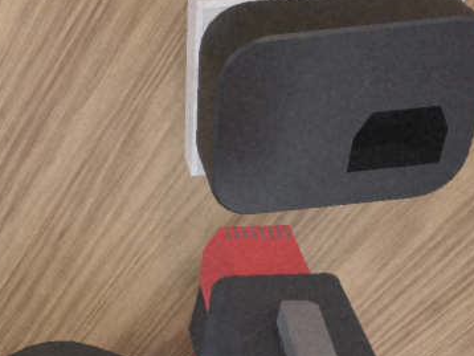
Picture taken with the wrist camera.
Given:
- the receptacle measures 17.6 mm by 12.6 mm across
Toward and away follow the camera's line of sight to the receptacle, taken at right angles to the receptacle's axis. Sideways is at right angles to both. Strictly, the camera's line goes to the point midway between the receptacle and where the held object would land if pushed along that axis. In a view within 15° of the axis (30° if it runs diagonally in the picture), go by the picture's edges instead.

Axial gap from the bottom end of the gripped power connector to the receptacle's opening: 16.5 mm
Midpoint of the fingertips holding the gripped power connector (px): [280, 354]
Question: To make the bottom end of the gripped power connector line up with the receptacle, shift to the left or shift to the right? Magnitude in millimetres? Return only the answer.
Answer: 31.8 mm right
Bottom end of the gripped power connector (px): [249, 252]
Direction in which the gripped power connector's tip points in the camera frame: [-0.03, -0.63, 0.78]
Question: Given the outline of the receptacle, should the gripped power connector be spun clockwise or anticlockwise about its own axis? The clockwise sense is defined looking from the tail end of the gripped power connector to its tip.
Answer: Anticlockwise
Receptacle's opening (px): [399, 139]
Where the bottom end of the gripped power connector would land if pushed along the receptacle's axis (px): [229, 198]
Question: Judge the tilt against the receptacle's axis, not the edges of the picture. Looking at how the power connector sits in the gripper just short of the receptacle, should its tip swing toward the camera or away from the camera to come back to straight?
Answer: Its tip should swing 2° toward the camera.
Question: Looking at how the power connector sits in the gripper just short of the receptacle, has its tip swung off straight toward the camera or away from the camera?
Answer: Its tip has swung 2° away from the camera.
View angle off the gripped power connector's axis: 41°
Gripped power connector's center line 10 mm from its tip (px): [262, 288]
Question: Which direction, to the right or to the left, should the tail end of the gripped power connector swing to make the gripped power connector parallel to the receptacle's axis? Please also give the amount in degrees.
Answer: 1° right
